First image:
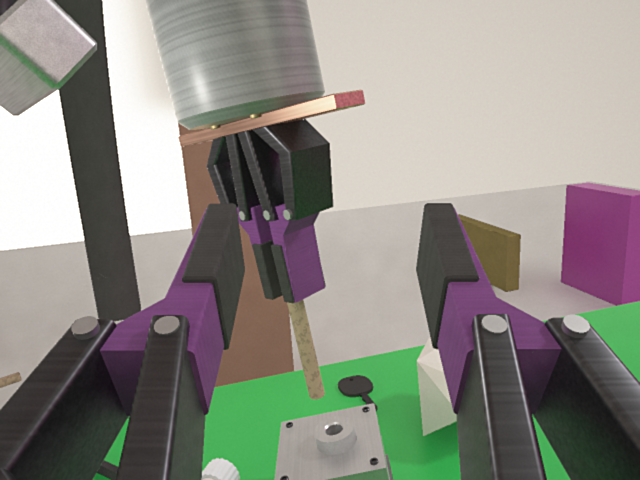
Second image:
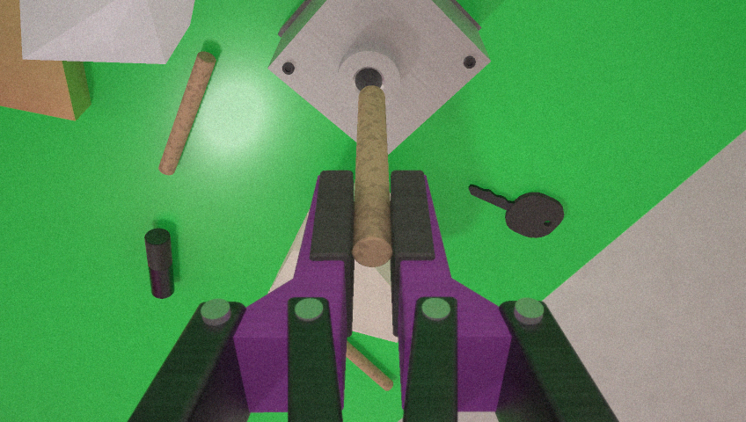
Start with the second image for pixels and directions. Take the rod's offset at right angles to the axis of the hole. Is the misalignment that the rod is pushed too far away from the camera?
No

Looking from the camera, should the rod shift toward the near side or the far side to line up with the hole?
Far side

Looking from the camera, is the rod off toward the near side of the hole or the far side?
Near side

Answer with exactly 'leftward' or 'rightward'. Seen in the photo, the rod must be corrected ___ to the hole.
leftward

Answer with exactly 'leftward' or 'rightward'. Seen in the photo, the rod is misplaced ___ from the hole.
rightward

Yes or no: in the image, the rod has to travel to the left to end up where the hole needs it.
Yes

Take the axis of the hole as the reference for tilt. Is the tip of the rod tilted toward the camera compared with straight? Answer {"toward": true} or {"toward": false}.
{"toward": true}

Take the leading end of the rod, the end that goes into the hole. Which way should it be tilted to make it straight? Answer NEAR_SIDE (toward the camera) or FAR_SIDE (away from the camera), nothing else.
FAR_SIDE

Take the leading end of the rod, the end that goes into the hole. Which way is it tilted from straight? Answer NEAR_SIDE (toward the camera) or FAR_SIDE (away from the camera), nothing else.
NEAR_SIDE
